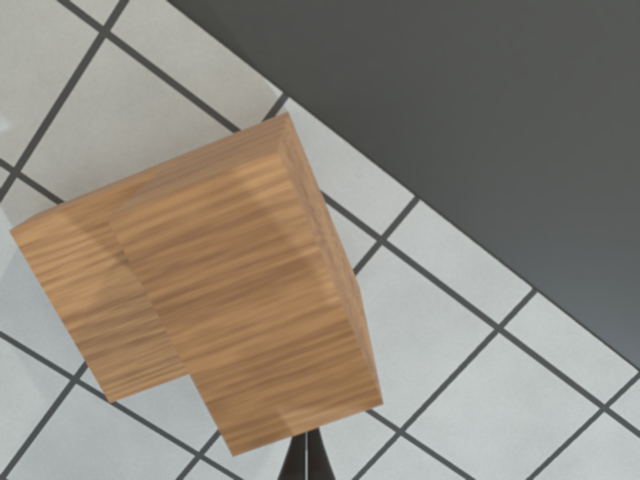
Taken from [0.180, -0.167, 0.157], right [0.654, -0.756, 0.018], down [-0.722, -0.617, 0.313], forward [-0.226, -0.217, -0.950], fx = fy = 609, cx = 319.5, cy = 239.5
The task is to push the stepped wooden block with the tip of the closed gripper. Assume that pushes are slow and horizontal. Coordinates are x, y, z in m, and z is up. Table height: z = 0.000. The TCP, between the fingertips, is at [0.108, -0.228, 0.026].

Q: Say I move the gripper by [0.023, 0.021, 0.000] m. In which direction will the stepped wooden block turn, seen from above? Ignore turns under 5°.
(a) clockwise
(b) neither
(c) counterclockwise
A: c

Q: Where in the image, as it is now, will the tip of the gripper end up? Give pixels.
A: [301, 323]

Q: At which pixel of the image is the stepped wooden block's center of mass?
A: [229, 267]
